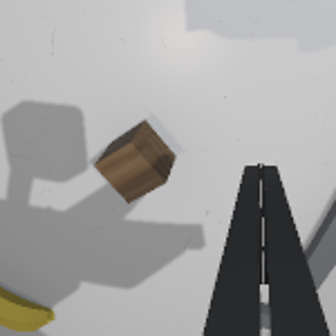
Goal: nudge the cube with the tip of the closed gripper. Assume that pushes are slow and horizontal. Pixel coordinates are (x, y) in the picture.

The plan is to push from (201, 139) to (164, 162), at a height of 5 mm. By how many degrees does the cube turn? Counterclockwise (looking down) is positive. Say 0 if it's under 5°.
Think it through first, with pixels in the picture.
In the picture, it goes mostly left.
The center of mass is at (136, 161). Projected to the push's height, it's at (140, 154).
The push's line passes below the center of mass.
Pushing left, below the center of mass, turns it clockwise.
Answer: -28
